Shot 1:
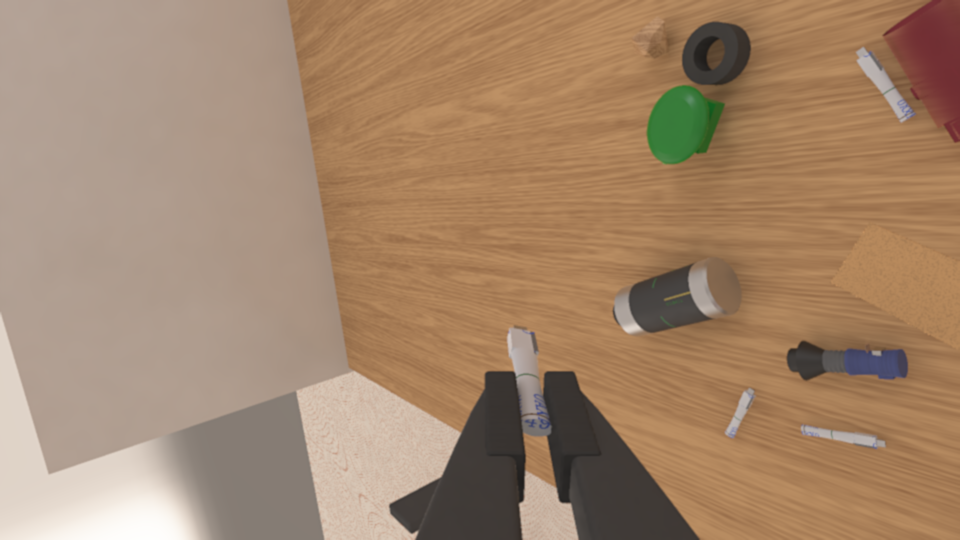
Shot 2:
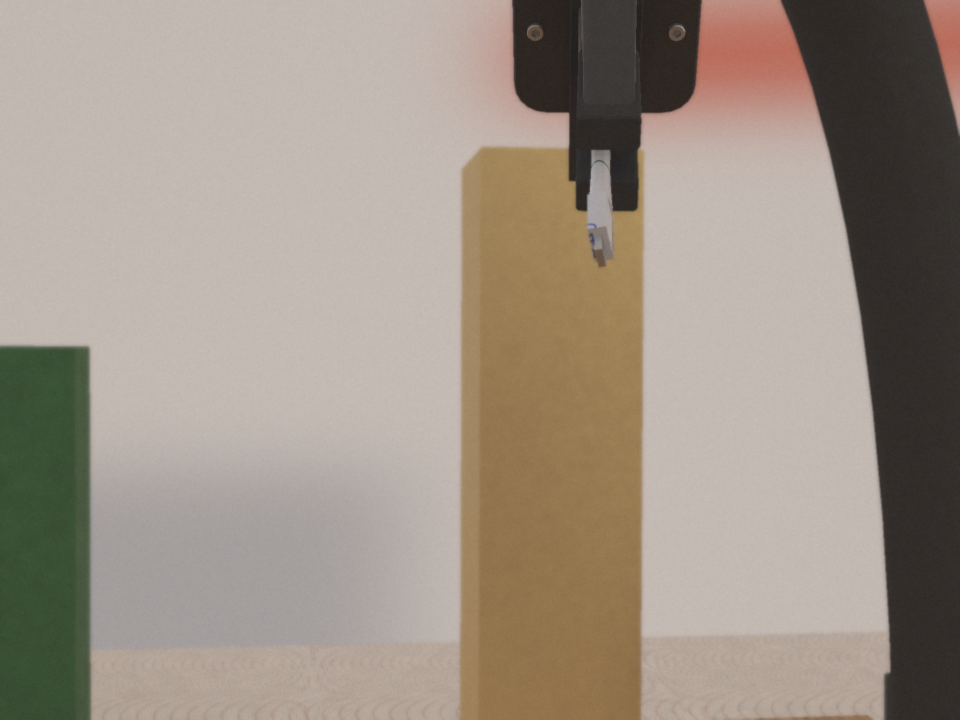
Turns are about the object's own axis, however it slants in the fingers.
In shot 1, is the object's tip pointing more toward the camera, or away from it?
Away
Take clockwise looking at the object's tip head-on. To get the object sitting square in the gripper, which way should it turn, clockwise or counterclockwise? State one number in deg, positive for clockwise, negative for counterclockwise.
+12
